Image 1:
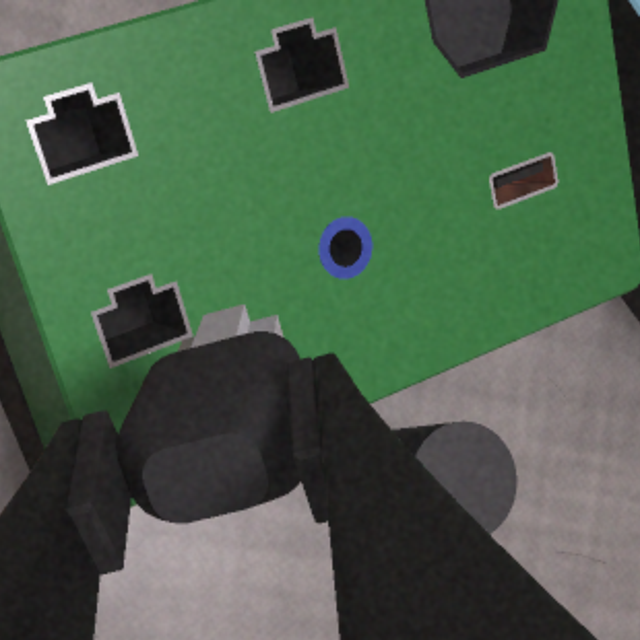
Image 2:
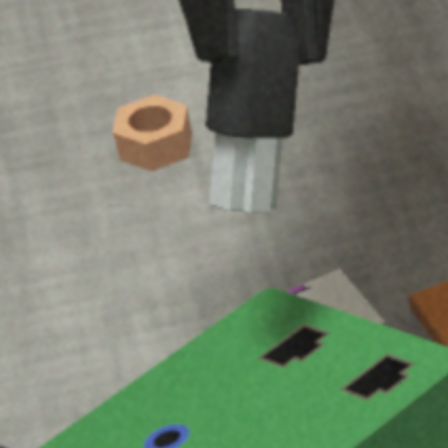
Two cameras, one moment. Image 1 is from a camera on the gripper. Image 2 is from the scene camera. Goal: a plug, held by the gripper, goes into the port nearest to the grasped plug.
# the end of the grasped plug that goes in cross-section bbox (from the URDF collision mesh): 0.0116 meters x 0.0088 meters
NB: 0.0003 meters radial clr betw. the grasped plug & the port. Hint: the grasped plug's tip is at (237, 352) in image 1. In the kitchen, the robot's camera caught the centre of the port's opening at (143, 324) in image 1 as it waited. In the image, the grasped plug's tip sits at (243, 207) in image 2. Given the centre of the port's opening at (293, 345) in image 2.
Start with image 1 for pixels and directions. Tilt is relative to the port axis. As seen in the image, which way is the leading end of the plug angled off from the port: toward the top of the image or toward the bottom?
top
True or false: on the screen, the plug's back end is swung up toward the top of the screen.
False
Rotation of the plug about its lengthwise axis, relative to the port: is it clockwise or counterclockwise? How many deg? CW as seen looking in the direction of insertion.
Counterclockwise, 1°
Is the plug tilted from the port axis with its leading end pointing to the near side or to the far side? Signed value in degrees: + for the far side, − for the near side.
24
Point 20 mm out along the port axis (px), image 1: (194, 342)
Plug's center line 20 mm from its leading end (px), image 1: (223, 407)
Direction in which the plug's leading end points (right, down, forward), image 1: [0.05, -0.40, 0.92]
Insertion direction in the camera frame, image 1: [-0.43, -0.25, 0.87]
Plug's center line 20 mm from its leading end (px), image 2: (251, 108)
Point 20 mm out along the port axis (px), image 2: (263, 266)
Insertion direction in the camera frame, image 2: [0.21, 0.79, 0.57]
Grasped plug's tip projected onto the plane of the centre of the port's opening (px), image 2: (296, 346)
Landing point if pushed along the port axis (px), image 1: (141, 319)
